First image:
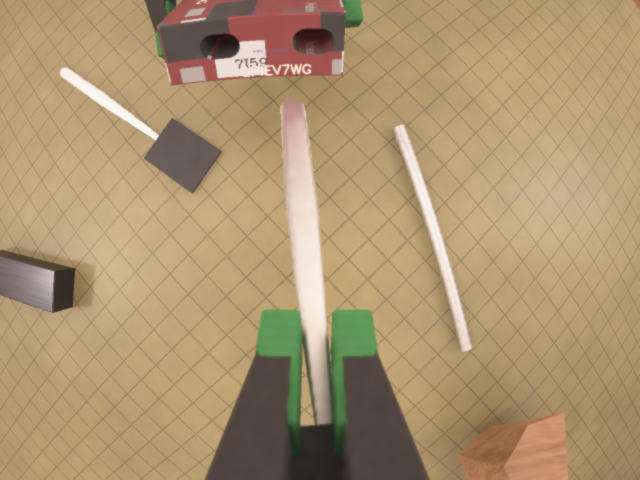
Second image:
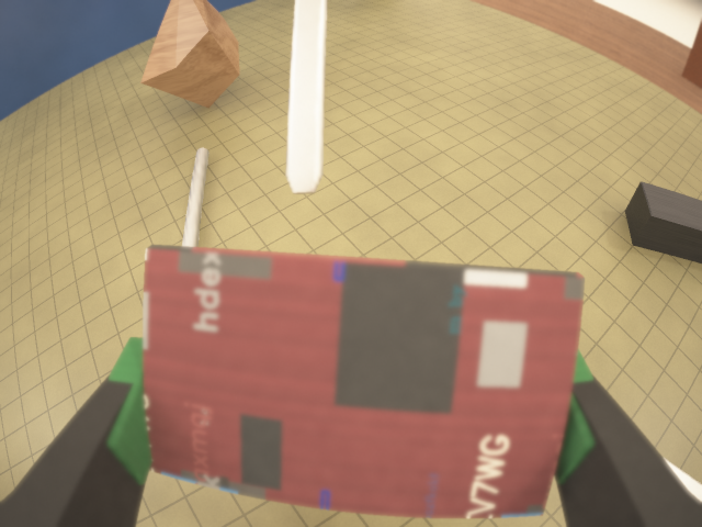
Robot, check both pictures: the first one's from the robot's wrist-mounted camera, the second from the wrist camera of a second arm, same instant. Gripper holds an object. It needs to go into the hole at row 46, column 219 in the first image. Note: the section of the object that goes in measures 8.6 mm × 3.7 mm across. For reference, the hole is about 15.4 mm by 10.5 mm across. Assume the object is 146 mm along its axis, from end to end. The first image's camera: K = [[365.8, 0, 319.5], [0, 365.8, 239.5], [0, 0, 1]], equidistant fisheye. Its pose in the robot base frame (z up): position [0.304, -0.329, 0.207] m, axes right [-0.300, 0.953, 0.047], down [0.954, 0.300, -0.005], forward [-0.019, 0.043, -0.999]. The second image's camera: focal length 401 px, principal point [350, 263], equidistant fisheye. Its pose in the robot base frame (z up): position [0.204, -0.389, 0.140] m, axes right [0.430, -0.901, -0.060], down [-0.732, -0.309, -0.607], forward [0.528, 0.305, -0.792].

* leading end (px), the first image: [292, 101]
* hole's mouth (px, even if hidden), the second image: [429, 263]
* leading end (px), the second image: [303, 193]
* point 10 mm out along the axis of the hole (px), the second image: [432, 204]
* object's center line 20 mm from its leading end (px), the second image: [306, 109]
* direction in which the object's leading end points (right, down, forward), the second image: [0.00, 1.00, -0.01]
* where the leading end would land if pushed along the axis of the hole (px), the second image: [299, 256]
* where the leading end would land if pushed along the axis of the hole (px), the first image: [292, 83]
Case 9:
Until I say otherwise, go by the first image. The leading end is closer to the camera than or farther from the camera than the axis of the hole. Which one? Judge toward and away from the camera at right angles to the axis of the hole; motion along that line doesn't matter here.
farther
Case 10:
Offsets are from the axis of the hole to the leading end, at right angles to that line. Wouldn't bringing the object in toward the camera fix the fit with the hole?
Yes
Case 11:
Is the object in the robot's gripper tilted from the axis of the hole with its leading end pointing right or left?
left
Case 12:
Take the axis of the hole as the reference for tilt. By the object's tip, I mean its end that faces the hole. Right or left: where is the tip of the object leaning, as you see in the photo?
left
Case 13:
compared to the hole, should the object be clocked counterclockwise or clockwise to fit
counterclockwise
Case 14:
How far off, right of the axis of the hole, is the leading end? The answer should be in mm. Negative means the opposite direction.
30.6
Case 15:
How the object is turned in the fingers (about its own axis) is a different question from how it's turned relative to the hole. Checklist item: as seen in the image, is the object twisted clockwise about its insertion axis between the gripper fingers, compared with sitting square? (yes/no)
Yes
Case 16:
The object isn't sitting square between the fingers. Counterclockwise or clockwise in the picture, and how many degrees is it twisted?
Clockwise, 6.5°
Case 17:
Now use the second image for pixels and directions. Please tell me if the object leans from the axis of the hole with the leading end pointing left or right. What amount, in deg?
3.8° right
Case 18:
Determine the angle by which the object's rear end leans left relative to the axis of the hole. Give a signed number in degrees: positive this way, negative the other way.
3.8
